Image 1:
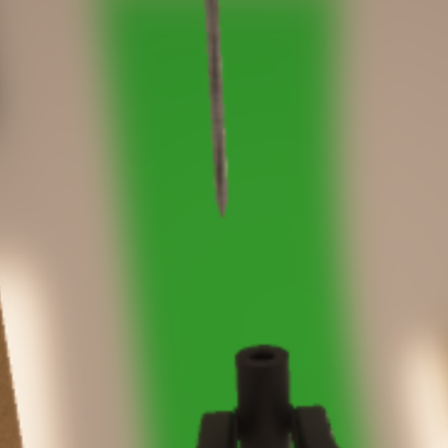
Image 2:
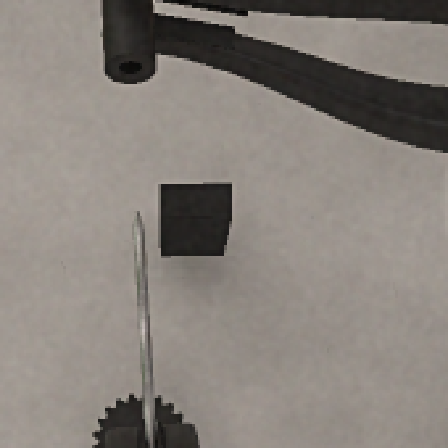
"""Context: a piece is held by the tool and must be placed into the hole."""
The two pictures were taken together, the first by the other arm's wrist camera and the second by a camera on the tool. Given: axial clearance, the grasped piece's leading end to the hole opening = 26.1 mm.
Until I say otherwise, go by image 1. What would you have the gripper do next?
Shift the piece 5.9 mm right and 0.9 mm away from the camera. Then push it straight in.
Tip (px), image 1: (222, 217)
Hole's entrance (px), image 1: (262, 355)
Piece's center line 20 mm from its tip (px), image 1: (216, 92)
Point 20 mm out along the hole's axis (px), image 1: (258, 249)
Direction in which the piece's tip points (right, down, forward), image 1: [0.02, 0.93, 0.38]
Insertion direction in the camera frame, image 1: [0.02, 0.93, 0.37]
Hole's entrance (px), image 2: (130, 69)
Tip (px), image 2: (137, 210)
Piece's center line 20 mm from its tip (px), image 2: (143, 312)
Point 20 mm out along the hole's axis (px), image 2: (135, 166)
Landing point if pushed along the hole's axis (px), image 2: (131, 86)
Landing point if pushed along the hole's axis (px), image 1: (230, 358)
